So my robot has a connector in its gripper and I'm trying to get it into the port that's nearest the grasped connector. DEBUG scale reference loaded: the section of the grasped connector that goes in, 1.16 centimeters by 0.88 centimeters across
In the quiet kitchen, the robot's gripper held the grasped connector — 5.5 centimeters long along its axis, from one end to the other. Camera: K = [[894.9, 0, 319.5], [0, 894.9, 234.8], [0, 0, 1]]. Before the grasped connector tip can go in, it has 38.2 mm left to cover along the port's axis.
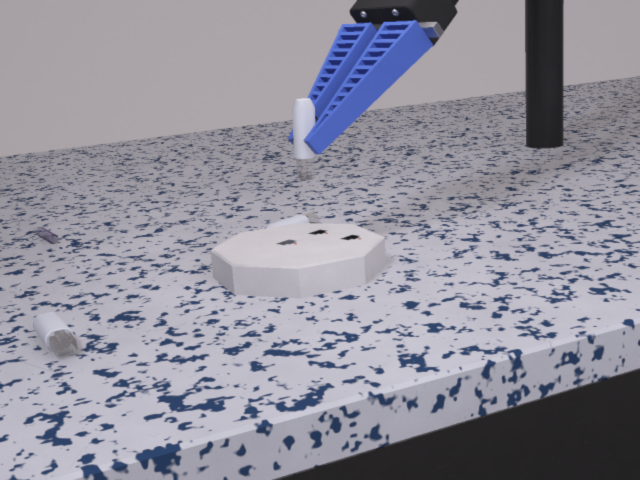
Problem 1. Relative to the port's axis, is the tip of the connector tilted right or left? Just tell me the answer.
Left
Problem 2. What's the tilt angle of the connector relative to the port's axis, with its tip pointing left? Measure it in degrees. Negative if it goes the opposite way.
1.8
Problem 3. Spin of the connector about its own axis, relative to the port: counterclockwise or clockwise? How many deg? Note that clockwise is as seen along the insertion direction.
Hard to tell from this view: probably between 20.0° clockwise and 9.0° counterclockwise. I'd look again from closer, or from another side.
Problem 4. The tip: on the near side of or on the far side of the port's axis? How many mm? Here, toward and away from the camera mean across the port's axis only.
Hard to tell from this view: probably between 1.0 mm to the near side and 12.0 mm to the far side. I'd look again from closer, or from another side.
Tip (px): (306, 178)
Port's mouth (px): (317, 232)
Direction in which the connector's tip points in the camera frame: [0.04, 0.96, 0.27]
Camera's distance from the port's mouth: 63.1 cm
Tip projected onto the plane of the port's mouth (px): (310, 231)
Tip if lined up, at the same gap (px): (314, 179)
